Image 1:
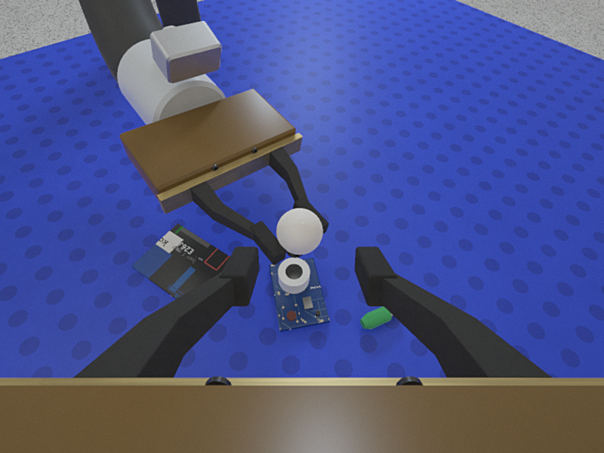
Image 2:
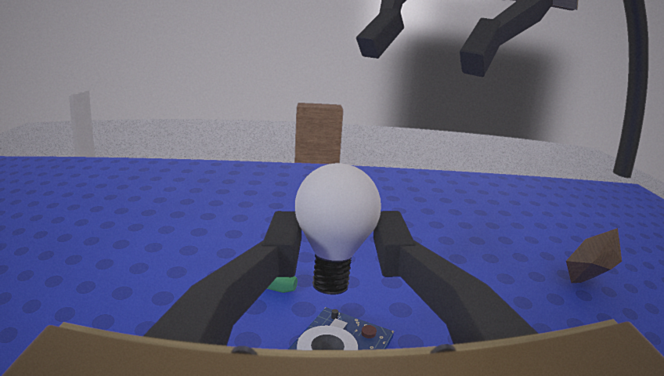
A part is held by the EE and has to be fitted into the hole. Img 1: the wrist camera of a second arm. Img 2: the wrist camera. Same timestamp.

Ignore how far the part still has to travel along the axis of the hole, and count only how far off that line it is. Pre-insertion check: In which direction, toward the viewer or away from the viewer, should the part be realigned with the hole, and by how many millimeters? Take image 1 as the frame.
Toward the viewer, 1.3 mm
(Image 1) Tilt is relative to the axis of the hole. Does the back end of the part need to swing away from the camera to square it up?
Yes
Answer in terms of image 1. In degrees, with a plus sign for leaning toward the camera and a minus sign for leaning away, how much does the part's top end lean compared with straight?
+8°
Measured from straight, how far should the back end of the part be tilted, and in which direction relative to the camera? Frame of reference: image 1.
8°, away from the camera
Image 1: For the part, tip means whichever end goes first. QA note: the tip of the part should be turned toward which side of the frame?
Right
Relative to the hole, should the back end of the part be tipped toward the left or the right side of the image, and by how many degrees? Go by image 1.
Toward the left side, 5 degrees
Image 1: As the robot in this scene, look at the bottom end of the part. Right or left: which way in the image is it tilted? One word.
left
